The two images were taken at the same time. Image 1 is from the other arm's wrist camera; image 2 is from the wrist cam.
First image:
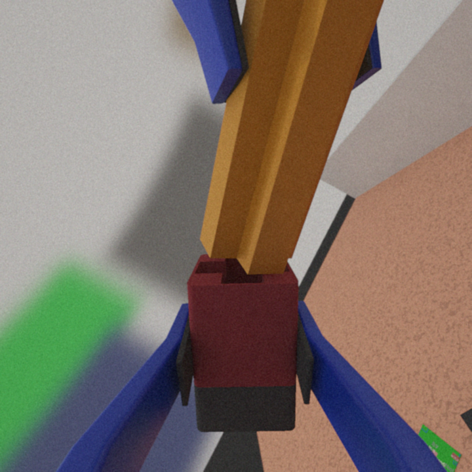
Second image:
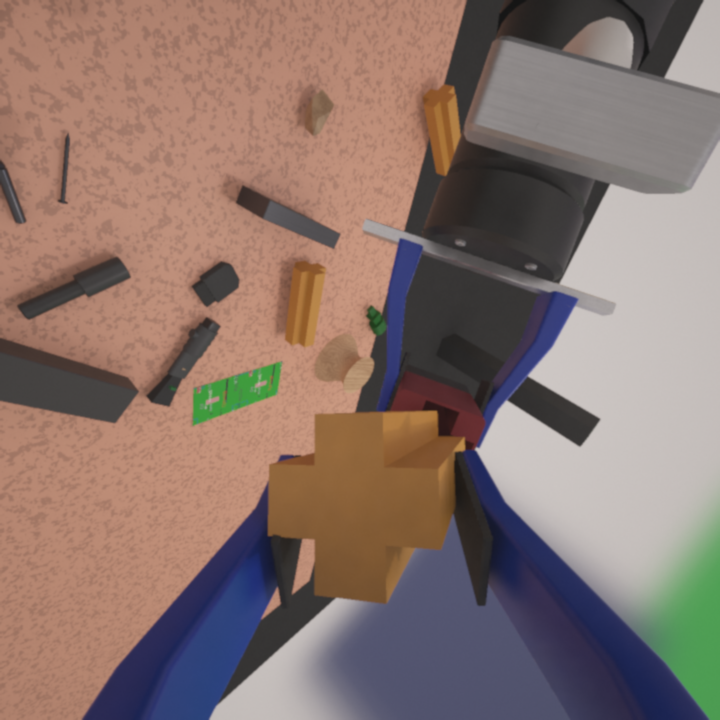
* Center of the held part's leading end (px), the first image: [246, 248]
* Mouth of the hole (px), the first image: [242, 266]
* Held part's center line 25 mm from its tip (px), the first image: [261, 194]
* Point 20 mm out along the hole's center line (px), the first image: [240, 220]
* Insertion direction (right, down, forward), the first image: [0.03, 0.98, 0.21]
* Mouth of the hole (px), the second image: [427, 443]
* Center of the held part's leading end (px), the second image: [420, 454]
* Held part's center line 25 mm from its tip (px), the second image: [411, 461]
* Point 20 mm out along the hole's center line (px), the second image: [429, 461]
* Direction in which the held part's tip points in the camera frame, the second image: [0.29, 0.11, 0.95]
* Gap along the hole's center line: 6.8 mm
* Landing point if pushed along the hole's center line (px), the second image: [420, 448]
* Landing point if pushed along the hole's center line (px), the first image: [246, 263]

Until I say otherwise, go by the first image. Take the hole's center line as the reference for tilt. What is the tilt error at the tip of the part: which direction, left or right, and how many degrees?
Left, 15°

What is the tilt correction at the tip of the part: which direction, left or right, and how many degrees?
Right, 15°

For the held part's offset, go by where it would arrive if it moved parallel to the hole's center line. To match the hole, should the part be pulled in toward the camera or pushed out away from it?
Pulled in

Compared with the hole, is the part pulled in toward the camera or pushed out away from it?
Pushed out

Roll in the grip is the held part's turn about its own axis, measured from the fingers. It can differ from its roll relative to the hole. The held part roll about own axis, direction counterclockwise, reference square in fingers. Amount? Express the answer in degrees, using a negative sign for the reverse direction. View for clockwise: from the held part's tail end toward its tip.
-1

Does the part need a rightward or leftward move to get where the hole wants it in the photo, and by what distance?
Leftward, 2.1 mm

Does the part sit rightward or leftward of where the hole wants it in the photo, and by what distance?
Rightward, 2.1 mm

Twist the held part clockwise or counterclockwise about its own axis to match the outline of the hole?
Clockwise

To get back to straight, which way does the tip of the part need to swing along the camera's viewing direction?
Toward the camera

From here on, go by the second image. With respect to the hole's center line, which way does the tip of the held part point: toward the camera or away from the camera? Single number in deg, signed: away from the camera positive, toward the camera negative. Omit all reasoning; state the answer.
17
